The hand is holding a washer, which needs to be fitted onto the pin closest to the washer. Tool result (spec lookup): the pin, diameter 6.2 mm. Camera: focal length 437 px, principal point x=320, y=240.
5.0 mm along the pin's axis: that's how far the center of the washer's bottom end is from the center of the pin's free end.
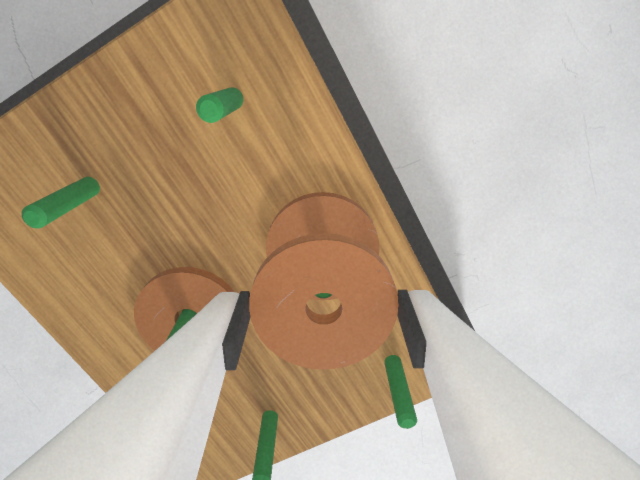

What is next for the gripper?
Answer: It's lined up and straight, so guide it straight on.

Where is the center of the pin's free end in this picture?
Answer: x=323, y=290

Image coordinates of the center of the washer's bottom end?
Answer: x=323, y=299

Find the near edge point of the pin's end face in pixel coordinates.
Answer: x=323, y=283

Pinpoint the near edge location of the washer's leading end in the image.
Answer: x=322, y=232

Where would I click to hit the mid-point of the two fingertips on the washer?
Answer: x=323, y=301

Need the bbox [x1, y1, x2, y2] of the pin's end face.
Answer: [316, 283, 330, 296]

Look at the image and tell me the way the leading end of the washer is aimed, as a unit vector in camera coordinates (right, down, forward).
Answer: [-0.01, -0.38, 0.93]

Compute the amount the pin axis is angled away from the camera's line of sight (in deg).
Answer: 28.9°

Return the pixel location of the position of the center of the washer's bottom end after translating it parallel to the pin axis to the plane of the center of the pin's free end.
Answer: x=323, y=289
